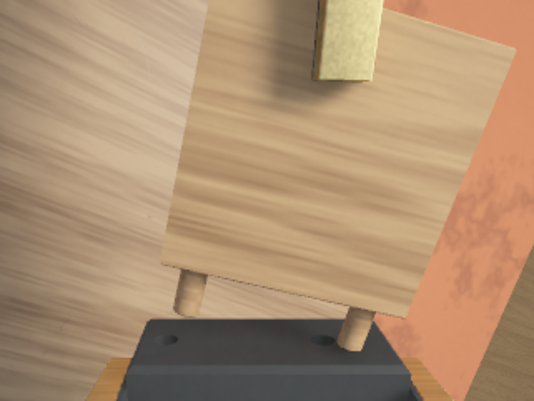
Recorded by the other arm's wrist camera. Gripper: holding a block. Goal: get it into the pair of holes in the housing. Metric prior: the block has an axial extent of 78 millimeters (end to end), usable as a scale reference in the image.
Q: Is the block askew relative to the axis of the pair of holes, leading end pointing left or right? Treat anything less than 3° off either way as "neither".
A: Left
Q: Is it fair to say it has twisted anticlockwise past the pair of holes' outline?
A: Yes
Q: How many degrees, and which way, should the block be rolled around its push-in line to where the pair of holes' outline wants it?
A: 2° clockwise.
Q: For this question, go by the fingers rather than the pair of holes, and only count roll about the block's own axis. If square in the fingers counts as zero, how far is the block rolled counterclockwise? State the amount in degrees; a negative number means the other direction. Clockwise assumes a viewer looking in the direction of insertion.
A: 0
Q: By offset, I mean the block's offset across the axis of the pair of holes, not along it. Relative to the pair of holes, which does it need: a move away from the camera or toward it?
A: away
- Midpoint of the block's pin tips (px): [268, 330]
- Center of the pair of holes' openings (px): [244, 339]
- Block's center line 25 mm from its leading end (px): [294, 244]
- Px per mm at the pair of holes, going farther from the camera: 1.3
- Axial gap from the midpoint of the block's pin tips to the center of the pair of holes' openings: 7 mm
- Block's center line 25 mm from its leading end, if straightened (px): [271, 241]
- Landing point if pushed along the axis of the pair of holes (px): [268, 352]
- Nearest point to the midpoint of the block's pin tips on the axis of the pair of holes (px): [244, 318]
